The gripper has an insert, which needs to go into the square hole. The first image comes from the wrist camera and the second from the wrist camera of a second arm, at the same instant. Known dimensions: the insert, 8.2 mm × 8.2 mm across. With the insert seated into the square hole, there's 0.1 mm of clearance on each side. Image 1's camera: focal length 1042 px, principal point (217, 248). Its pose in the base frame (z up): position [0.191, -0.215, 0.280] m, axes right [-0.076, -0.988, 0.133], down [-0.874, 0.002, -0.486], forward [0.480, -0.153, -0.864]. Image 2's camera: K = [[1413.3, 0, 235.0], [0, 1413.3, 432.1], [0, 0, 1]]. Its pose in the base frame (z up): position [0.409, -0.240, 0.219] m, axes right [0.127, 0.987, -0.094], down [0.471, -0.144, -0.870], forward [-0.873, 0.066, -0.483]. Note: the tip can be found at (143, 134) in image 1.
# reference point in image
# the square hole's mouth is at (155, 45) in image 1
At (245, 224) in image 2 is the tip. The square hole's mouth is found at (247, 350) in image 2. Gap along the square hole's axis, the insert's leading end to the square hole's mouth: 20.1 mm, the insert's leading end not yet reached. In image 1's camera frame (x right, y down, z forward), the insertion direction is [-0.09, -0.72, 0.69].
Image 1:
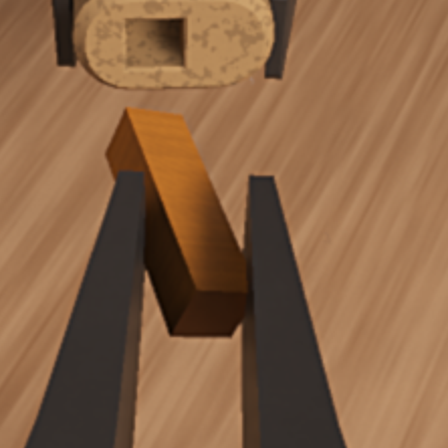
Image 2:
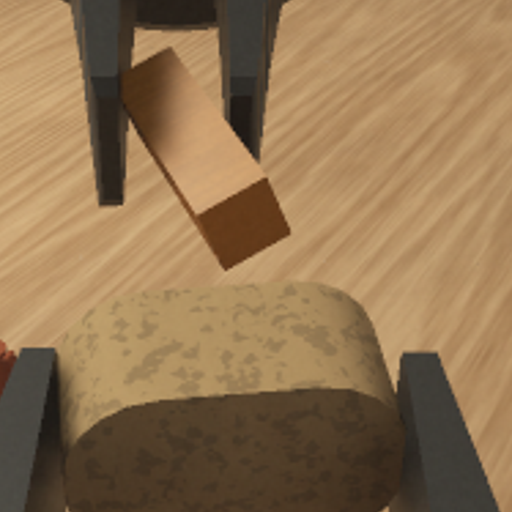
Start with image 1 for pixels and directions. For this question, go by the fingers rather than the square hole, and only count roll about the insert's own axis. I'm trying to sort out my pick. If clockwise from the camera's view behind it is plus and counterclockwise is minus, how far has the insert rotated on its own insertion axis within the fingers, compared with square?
22°

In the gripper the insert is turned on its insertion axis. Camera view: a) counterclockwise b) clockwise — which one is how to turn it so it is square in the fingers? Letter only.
a

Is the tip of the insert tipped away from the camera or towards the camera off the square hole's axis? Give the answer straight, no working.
towards

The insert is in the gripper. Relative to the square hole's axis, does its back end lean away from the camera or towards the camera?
away

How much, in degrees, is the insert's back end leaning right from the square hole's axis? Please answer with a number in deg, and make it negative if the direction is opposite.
12

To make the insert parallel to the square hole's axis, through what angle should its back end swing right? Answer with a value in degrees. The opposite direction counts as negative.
-12

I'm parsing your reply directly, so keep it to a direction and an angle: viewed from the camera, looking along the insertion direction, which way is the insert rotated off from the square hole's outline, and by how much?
clockwise 22°

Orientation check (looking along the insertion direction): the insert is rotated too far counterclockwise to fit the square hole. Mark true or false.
False

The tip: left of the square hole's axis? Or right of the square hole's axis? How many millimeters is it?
2.6 mm left
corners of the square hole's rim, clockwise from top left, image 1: (125, 21), (184, 20), (183, 68), (126, 69)
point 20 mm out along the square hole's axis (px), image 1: (162, 133)
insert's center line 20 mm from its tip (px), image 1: (186, 242)
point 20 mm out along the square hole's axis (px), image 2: (220, 227)
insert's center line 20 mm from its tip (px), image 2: (183, 134)
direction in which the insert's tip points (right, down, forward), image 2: [0.34, 0.61, -0.71]
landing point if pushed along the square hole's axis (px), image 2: (274, 348)
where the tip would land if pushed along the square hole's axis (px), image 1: (137, 45)
